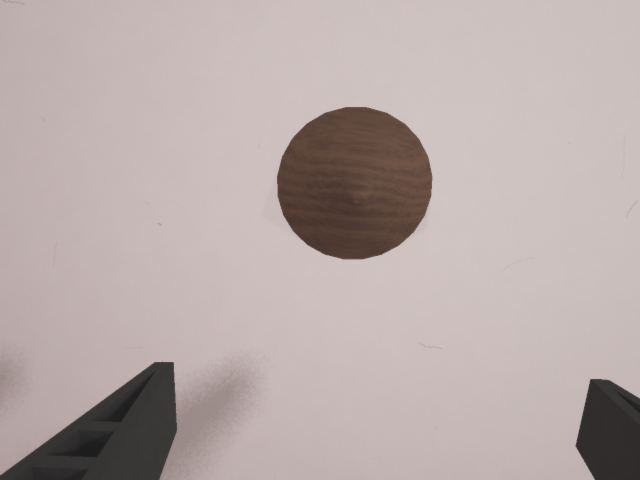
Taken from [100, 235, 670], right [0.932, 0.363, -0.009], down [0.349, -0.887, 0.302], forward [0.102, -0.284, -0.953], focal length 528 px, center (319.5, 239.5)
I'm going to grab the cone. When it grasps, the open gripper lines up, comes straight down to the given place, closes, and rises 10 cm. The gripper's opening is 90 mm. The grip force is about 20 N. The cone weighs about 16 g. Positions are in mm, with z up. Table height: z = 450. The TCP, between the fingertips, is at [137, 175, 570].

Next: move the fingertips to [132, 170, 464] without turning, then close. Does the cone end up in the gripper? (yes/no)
no

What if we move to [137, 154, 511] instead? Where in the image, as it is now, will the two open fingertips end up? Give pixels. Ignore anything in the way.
[205, 342] and [470, 353]

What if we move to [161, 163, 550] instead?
[271, 416] and [607, 429]

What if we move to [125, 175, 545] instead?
[158, 323] and [499, 337]
